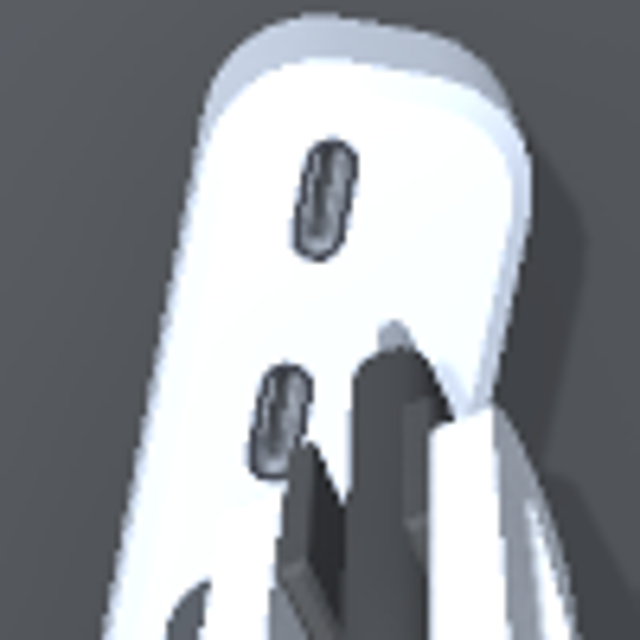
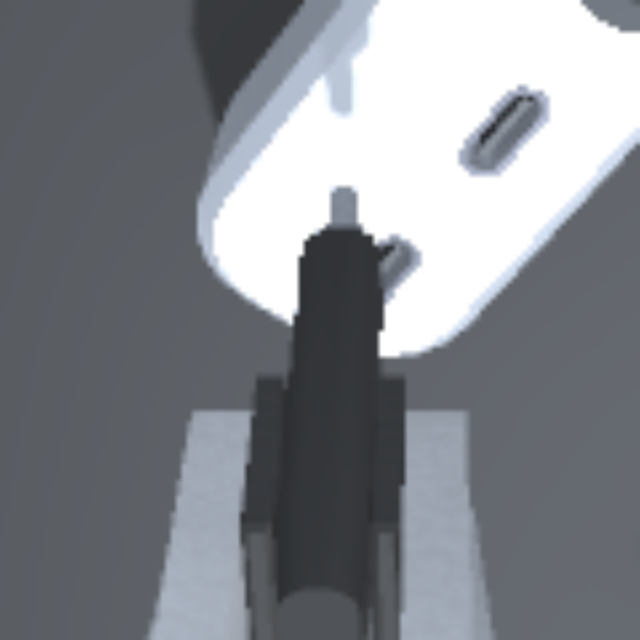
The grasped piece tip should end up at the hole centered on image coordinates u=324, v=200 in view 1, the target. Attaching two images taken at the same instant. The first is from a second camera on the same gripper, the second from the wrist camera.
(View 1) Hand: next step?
Tilt the grasped piece's back end 5 degrees right and 2 degrees to the near side, pivoting on its tip. Roll it 34 degrees clockwise, as seen from its back end. Shift the grasped piece 4 mm left and 11 mm to the near side. Then guide it straight in.

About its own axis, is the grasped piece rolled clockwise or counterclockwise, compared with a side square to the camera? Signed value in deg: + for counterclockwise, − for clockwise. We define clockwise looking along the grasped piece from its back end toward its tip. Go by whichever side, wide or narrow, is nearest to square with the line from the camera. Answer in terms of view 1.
+22
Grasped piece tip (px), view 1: [408, 367]
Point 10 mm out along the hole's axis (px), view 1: [330, 247]
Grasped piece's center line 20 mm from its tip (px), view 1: [409, 504]
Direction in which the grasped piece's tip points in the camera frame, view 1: [0.00, -0.22, 0.97]
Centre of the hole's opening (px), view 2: [379, 276]
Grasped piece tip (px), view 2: [345, 226]
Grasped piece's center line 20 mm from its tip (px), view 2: [335, 390]
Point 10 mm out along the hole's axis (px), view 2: [365, 352]
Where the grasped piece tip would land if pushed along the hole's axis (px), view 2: [358, 164]
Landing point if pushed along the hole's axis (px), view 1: [399, 322]

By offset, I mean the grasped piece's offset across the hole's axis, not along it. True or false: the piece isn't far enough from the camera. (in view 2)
True

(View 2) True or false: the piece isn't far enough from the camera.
True
